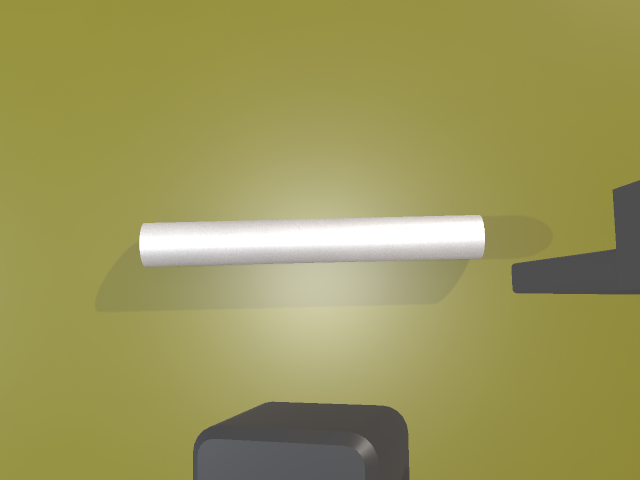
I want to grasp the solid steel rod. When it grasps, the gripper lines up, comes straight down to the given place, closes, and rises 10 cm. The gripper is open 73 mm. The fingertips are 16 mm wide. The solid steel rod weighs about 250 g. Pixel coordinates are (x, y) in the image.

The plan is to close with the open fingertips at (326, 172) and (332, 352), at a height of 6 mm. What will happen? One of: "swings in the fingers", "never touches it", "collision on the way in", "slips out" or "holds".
holds
